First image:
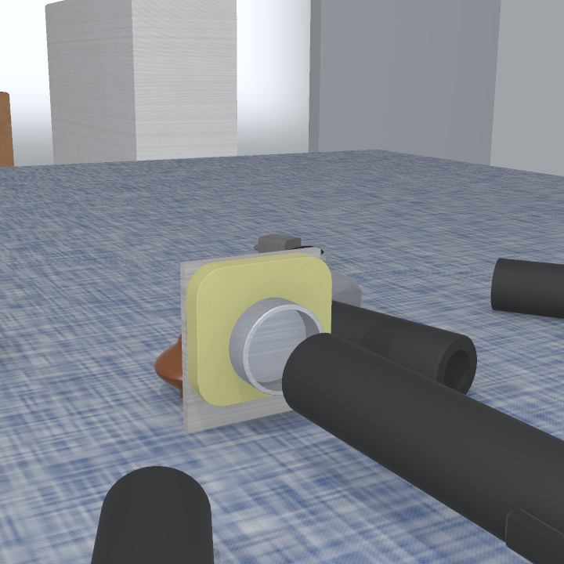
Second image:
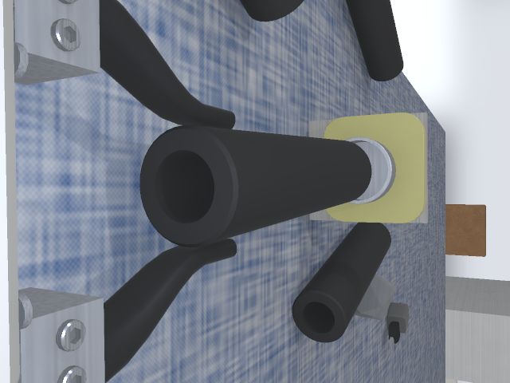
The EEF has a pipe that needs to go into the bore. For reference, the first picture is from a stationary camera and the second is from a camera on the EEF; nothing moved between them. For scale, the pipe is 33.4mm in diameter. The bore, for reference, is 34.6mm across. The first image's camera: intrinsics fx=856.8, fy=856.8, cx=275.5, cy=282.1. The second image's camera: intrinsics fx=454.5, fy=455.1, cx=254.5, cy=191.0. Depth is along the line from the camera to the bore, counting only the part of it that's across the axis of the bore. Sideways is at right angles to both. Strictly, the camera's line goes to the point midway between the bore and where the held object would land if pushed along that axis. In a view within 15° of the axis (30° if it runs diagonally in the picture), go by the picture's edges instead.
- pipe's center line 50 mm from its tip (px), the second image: (304, 175)
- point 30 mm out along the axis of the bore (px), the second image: (342, 169)
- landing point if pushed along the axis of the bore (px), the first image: (287, 357)

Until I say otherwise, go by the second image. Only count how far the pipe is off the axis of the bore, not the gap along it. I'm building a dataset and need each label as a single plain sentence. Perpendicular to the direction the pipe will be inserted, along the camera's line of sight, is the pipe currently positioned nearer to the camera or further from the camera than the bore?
It is positioned further from the camera.

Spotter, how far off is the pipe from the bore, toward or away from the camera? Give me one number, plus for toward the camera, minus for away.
-3.0 mm

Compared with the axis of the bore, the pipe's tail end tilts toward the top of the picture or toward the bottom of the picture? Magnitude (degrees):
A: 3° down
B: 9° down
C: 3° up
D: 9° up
A

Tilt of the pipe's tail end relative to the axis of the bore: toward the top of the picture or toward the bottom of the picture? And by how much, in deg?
down, 3°
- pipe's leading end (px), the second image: (340, 171)
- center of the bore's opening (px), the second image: (357, 170)
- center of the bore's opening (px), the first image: (285, 350)
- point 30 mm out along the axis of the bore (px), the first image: (326, 372)
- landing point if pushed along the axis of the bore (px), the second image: (351, 172)
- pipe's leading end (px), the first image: (317, 374)
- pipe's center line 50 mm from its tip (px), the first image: (403, 420)

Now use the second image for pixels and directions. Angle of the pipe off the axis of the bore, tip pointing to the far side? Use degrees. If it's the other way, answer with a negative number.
-1
